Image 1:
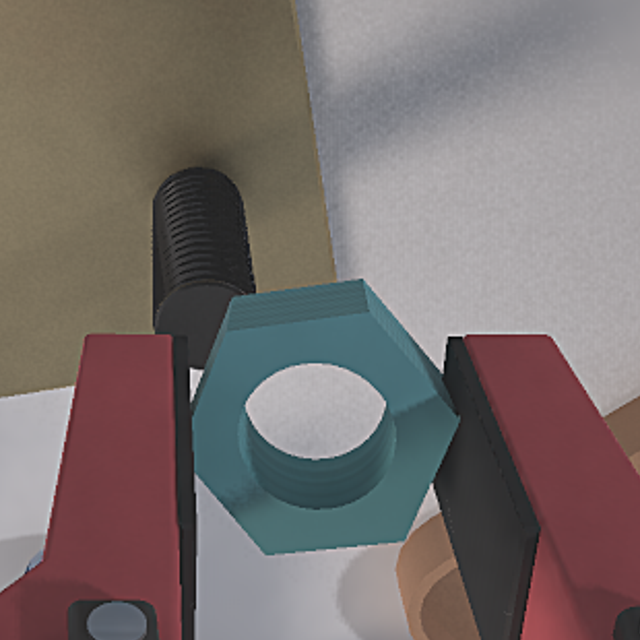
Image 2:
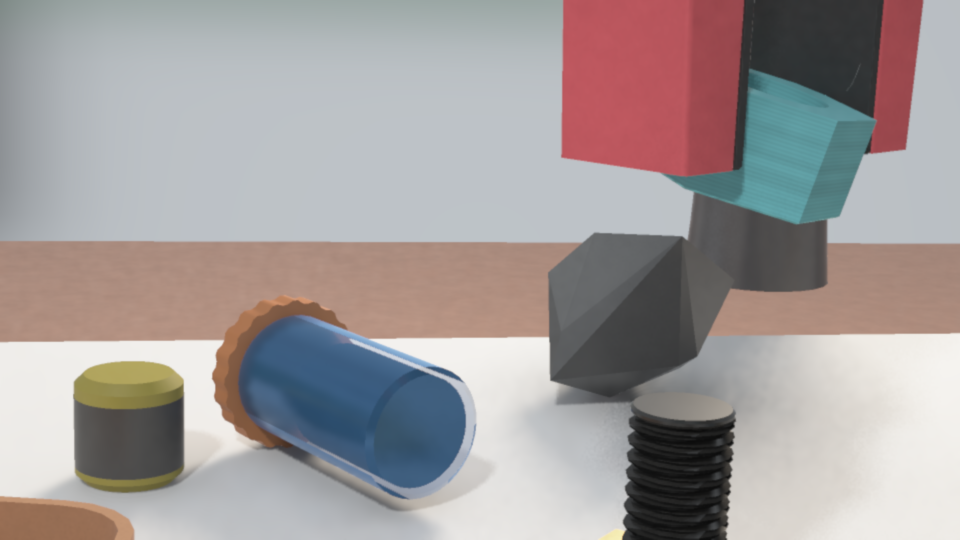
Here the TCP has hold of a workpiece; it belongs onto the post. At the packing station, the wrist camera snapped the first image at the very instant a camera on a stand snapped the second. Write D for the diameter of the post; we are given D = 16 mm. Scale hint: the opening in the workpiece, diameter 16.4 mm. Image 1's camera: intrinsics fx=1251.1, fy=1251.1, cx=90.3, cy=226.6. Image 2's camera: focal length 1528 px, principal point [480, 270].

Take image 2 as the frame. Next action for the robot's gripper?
Swing the workpiece's rear end 15.6° to the left and 3.1° away from the viewer, pivoting on its leading end. Shift the workpiece 5 mm to the left and 16 mm away from the viewer. Then guide it straight on.
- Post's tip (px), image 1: [207, 328]
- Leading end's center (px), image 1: [314, 392]
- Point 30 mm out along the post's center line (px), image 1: [216, 455]
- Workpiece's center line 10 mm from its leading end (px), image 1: [315, 424]
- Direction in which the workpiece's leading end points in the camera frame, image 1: [0.16, -0.22, 0.96]
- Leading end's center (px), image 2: [731, 184]
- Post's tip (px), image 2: [683, 405]
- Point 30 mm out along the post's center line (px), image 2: [696, 202]
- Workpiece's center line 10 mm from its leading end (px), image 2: [757, 112]
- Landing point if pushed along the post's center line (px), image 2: [713, 441]
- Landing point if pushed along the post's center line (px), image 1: [285, 249]
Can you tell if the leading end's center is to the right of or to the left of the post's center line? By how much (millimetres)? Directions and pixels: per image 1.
Right, 13 mm
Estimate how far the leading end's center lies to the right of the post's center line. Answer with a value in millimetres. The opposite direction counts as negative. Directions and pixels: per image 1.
+13
